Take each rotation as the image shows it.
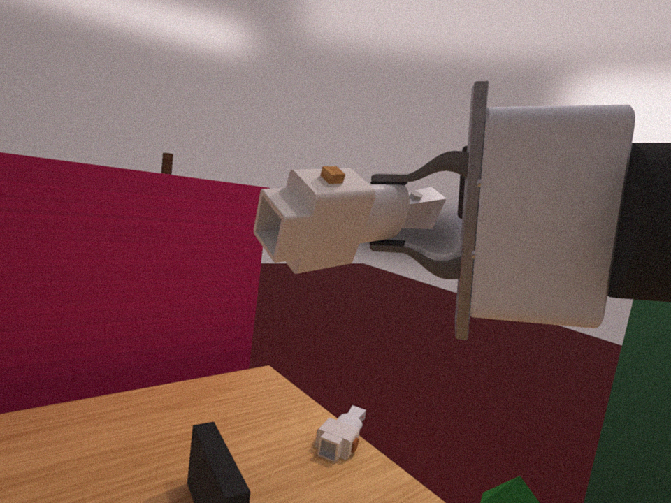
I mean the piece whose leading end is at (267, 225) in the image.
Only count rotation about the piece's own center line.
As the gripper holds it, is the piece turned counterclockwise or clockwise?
clockwise
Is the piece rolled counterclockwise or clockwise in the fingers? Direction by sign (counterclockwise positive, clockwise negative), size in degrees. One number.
-25.8
